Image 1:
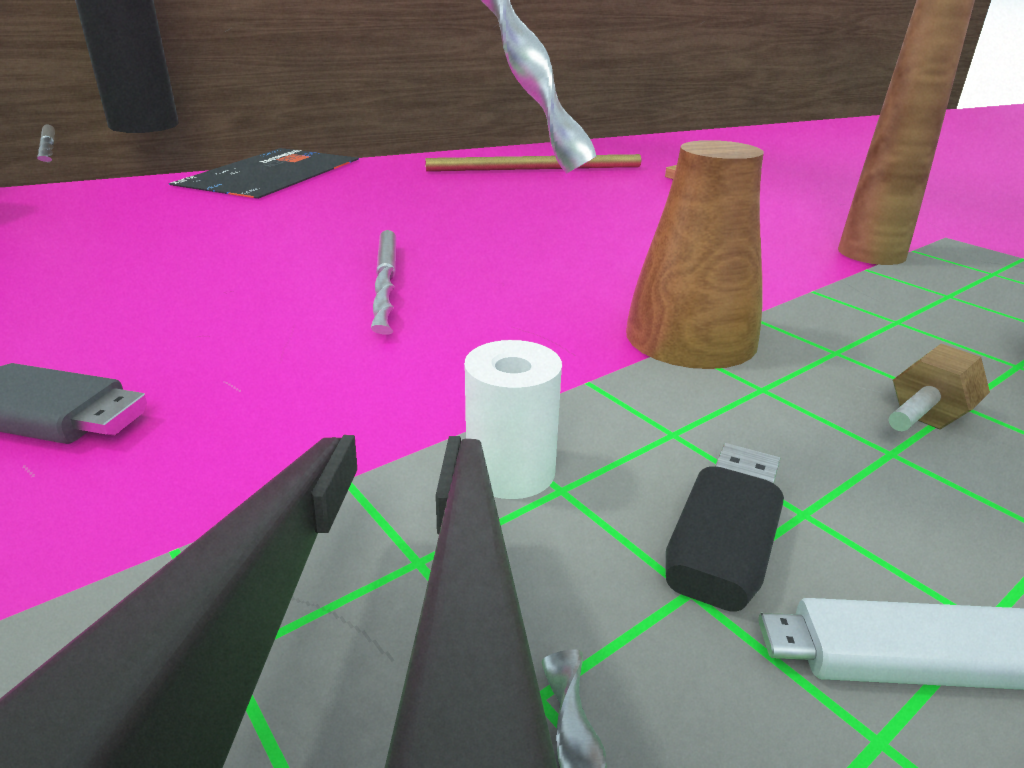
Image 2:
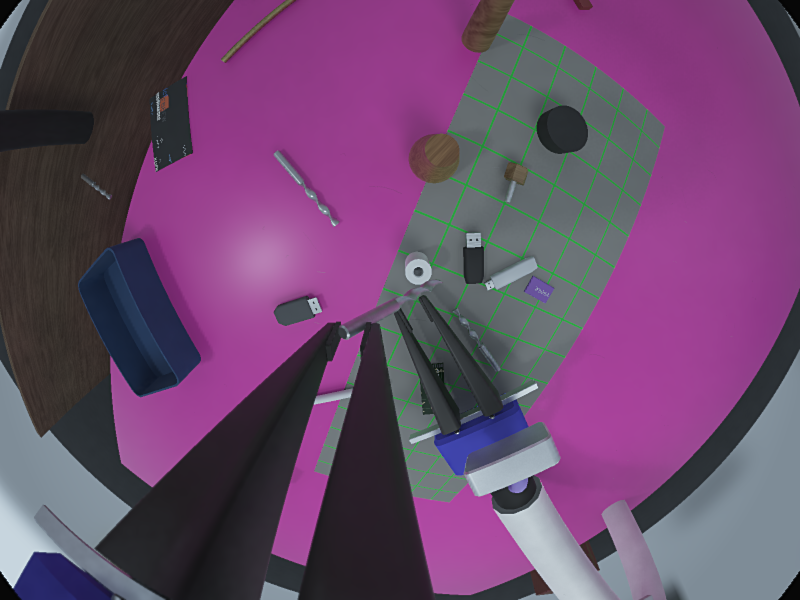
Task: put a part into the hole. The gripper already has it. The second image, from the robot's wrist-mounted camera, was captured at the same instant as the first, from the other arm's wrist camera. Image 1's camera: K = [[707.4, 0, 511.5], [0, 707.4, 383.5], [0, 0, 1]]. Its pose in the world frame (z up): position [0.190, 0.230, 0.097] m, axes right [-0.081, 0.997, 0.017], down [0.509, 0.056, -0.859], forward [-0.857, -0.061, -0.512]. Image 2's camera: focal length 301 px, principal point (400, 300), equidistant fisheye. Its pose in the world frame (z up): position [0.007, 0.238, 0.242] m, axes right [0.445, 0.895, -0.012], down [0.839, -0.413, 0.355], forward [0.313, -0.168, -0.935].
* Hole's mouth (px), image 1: (513, 362)
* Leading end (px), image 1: (581, 165)
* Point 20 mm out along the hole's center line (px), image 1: (515, 269)
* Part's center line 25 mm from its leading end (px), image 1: (512, 27)
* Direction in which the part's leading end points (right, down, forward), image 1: [0.48, 0.86, 0.19]
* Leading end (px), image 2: (437, 281)
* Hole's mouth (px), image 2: (418, 272)
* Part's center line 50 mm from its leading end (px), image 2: (388, 308)
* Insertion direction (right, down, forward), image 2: [0.01, -0.36, 0.93]
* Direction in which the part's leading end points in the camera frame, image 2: [0.57, -0.31, 0.76]
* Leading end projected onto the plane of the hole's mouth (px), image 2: (431, 265)
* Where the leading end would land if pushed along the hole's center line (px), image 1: (568, 365)
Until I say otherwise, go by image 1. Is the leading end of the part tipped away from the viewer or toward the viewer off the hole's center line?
Toward
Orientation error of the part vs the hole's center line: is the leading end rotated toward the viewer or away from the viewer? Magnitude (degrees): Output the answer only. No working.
Toward, 17 degrees
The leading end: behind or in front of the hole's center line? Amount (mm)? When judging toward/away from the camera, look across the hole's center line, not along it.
0 mm
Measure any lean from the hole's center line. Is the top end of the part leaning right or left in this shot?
Left.
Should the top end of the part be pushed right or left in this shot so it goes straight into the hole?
Right.
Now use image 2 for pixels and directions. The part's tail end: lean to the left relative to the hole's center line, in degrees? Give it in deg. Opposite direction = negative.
+33
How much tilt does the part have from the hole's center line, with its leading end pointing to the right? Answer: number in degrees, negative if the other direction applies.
+33
